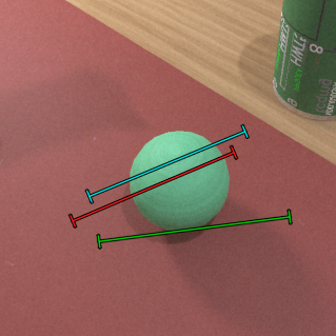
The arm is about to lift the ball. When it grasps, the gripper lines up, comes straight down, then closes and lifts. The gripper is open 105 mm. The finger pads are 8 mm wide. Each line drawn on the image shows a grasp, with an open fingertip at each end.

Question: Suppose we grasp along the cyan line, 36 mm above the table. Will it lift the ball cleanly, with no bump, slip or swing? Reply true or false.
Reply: true
